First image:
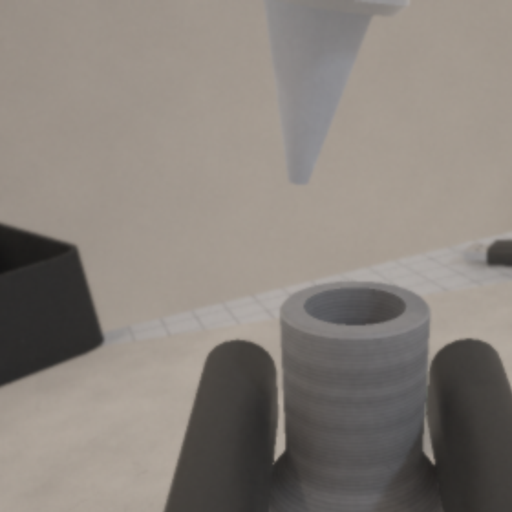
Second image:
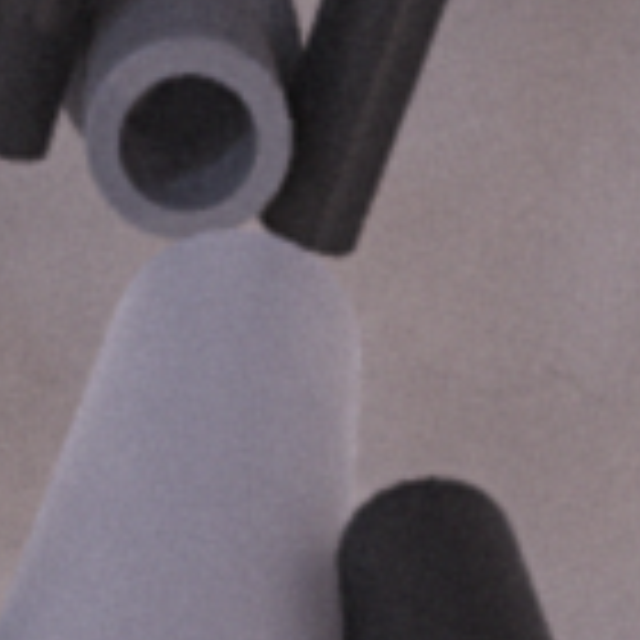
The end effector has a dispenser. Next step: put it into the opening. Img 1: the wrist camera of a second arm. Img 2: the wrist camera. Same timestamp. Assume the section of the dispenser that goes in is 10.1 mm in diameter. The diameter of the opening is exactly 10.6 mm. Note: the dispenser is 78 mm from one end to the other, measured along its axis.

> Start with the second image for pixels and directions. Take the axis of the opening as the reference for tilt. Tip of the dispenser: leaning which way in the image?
Right
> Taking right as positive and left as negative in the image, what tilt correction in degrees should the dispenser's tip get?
-6.9°
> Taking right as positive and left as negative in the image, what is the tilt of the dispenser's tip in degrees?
6.9°
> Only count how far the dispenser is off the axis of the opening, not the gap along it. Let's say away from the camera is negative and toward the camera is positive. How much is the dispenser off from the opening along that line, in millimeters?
-6 mm
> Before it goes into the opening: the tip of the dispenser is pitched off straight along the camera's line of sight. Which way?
Away from the lens
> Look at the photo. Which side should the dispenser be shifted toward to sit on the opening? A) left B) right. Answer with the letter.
A
